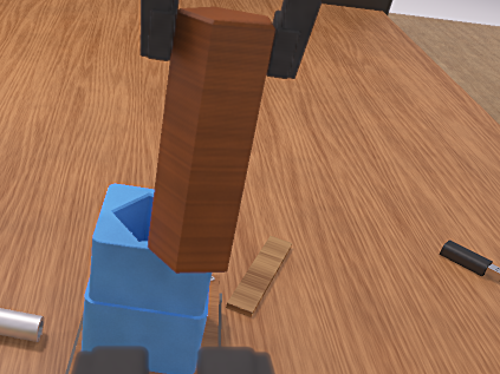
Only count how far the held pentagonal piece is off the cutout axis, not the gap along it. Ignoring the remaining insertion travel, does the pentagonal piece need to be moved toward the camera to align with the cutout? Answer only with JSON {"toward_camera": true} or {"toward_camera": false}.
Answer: {"toward_camera": false}

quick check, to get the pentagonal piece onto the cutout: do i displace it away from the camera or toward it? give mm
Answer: away from the camera, 31.5 mm

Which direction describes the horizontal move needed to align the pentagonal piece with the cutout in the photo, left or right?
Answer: Left

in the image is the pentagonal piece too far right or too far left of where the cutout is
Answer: too far right

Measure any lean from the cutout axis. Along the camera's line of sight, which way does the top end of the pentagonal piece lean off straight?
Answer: Away from the camera

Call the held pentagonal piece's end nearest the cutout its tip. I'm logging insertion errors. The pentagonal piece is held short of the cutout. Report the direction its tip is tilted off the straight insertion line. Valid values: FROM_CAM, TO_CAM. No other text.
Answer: TO_CAM

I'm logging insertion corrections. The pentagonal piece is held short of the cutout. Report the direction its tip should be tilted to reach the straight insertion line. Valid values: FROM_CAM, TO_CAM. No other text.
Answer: FROM_CAM
